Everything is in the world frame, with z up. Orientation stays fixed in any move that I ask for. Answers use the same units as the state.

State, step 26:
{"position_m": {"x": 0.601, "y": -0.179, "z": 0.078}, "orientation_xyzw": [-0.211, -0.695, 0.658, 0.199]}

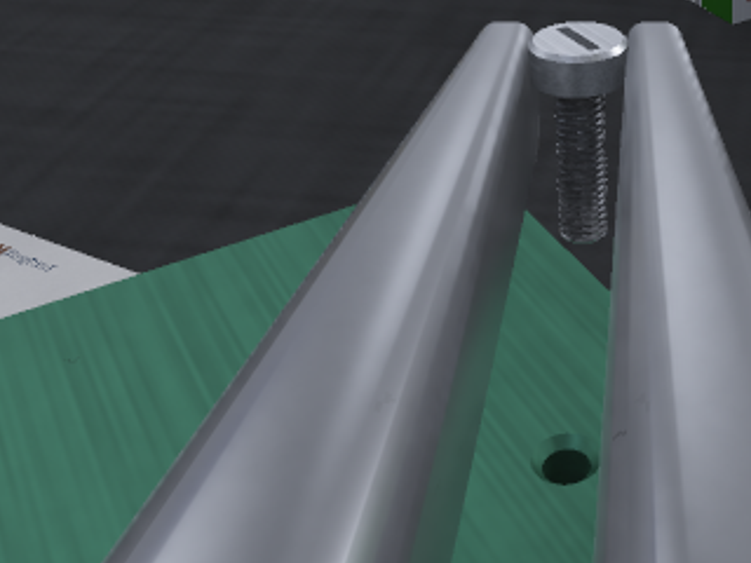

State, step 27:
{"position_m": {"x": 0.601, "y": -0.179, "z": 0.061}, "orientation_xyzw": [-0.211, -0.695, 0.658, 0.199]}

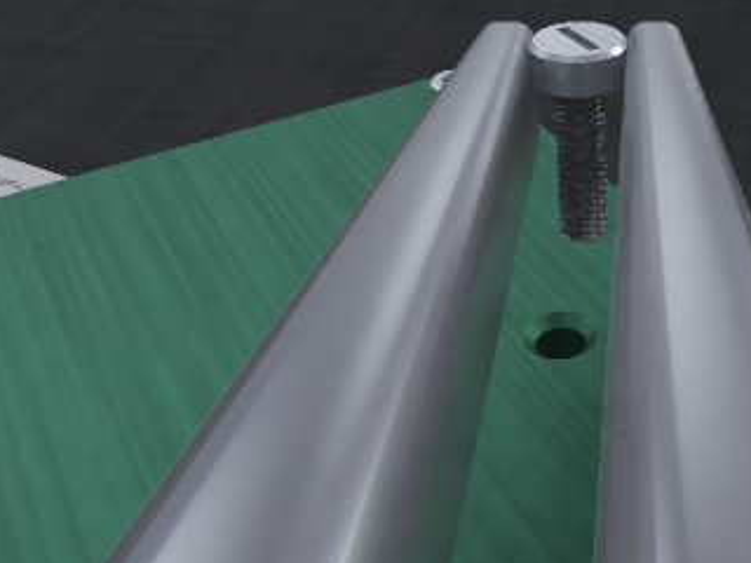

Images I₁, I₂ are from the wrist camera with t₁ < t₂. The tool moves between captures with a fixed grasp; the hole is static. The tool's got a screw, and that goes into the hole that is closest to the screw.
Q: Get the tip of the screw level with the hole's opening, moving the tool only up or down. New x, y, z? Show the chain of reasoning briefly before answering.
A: Now at {"x": 0.601, "y": -0.179, "z": 0.061}
Move by {"x": 0.000, "y": 0.000, "z": -0.010}
x: 0.601 + 0.000 = 0.601
y: -0.179 + 0.000 = -0.179
z: 0.061 - 0.010 = 0.051
=> {"x": 0.601, "y": -0.179, "z": 0.051}

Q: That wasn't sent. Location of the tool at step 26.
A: {"x": 0.601, "y": -0.179, "z": 0.078}

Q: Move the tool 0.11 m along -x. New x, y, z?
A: {"x": 0.491, "y": -0.179, "z": 0.061}
